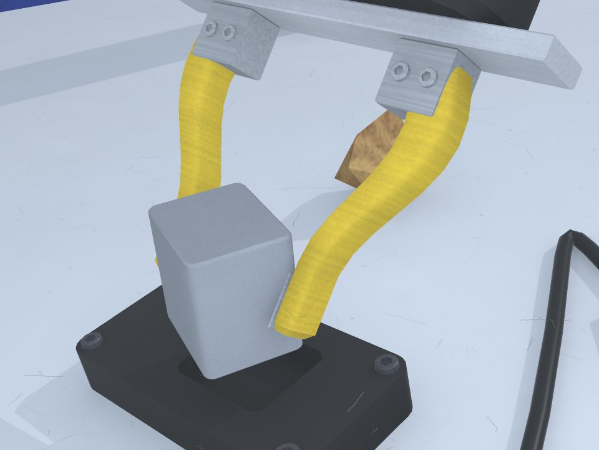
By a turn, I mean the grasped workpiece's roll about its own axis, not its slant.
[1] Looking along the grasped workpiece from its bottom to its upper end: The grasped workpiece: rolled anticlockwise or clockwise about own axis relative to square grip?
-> anticlockwise

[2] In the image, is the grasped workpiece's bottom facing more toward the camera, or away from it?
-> away
